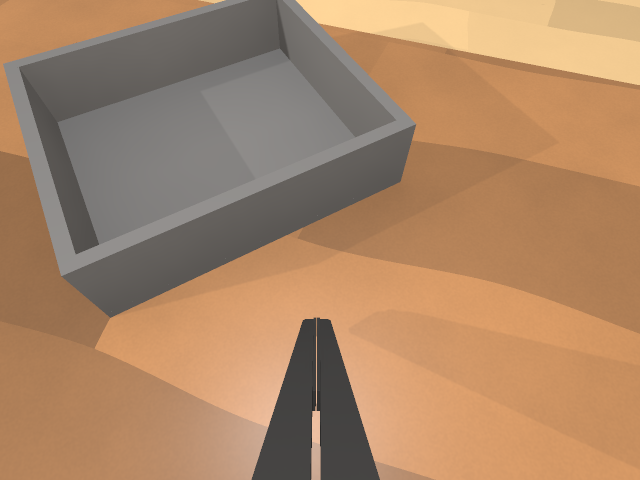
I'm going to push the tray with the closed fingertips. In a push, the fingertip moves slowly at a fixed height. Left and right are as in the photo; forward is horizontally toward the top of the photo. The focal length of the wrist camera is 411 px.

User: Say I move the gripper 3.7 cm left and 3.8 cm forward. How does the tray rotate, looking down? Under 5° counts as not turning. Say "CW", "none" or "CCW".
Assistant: CW
